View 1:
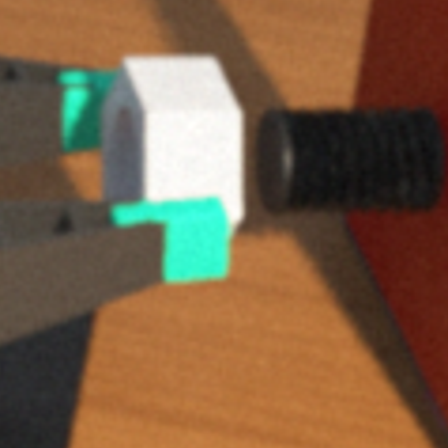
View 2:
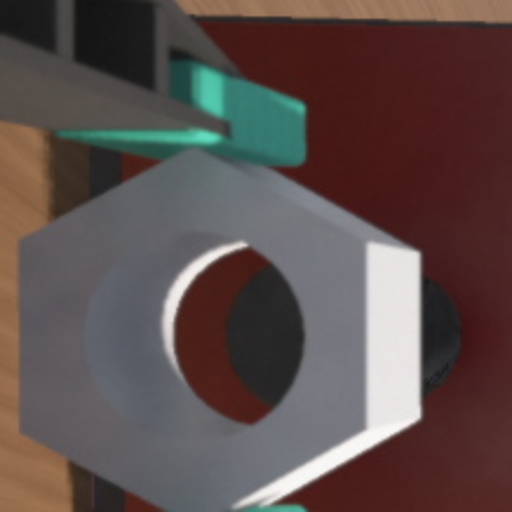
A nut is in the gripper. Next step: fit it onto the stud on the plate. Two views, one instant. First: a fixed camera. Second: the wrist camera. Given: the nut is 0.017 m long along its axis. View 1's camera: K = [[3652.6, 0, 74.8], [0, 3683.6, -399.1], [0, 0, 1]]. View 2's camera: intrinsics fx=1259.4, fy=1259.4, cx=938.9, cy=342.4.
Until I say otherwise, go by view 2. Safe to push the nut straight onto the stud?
Yes. It's lined up and straight, so push it straight on.
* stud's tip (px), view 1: (268, 160)
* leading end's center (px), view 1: (214, 161)
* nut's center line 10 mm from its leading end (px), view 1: (161, 162)
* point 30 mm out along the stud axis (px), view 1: (109, 162)
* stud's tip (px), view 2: (307, 335)
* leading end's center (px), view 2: (269, 335)
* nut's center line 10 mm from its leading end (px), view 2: (228, 336)
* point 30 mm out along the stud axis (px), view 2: (182, 336)
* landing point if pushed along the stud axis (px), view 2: (305, 335)
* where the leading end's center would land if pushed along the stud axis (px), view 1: (268, 161)
